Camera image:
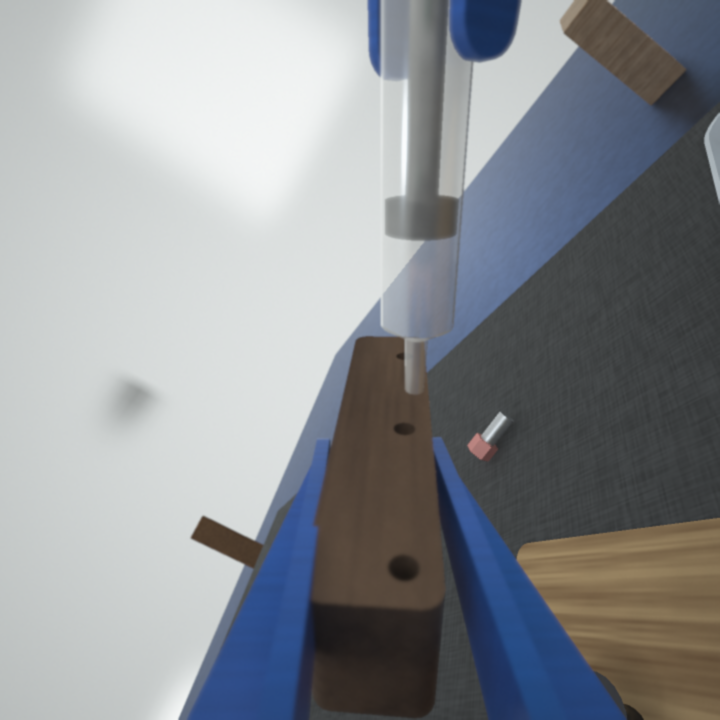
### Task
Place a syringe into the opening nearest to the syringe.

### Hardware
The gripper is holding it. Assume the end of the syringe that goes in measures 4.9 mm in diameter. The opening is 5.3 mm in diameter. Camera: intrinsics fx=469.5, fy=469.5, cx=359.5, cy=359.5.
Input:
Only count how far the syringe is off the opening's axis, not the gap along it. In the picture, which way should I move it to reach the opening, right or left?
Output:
left

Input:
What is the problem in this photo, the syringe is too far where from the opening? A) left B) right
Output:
B

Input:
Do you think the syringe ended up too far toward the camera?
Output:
Yes

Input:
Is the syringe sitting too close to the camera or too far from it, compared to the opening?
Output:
Too close

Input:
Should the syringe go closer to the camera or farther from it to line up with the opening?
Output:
Farther
